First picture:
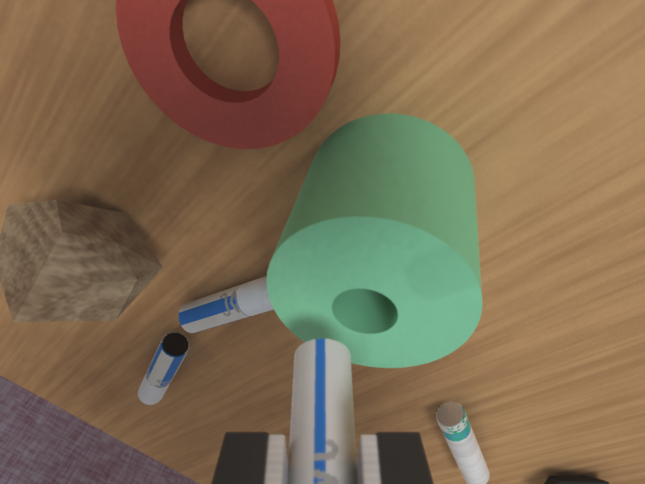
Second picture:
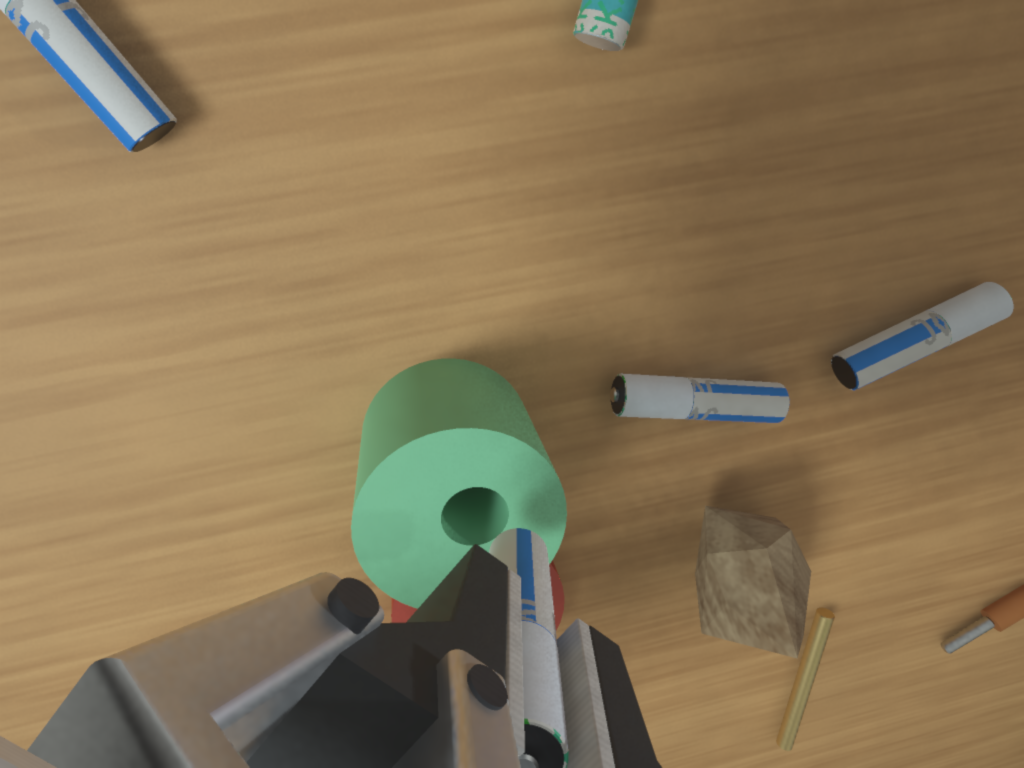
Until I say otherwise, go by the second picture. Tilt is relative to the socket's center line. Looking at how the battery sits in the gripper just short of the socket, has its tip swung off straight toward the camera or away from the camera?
Its tip has swung 8° away from the camera.
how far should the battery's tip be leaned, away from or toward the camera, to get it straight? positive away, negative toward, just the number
-8°
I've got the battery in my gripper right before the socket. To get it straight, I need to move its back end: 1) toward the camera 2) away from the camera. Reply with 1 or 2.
2
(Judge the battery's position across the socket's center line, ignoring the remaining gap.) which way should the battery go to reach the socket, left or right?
left
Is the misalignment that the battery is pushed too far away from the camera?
Yes
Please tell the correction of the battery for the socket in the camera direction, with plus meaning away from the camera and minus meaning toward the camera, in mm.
-3 mm
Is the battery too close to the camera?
No.
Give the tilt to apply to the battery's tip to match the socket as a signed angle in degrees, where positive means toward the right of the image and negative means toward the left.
-8°
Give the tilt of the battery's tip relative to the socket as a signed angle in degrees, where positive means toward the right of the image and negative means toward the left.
+8°
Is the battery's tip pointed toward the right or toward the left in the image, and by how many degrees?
Toward the right, 8°
